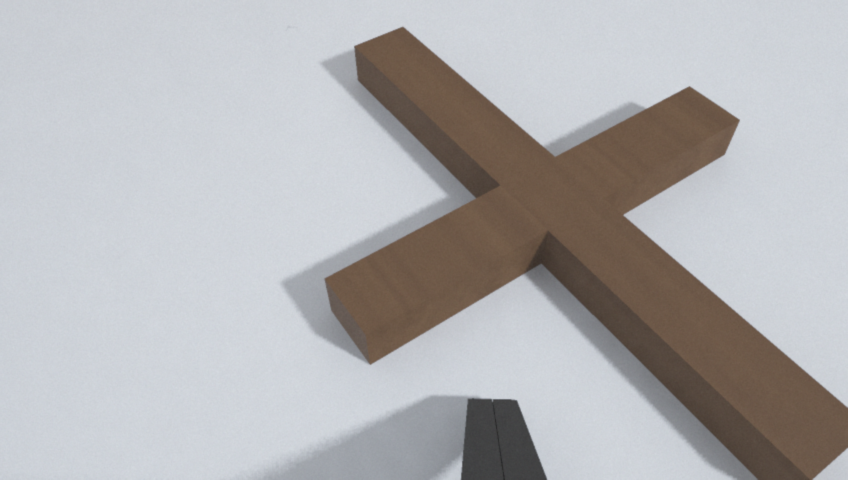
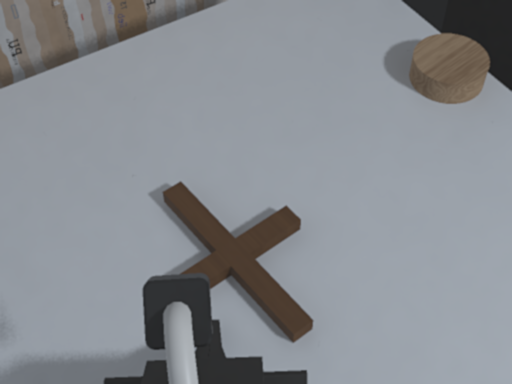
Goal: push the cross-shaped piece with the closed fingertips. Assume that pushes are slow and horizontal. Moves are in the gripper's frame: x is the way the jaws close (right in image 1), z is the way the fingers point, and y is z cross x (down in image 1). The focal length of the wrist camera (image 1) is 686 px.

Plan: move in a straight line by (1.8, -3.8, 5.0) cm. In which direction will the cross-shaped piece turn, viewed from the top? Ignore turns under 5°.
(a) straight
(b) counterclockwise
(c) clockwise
a

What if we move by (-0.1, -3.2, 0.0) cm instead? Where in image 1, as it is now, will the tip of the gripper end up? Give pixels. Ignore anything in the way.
(490, 263)
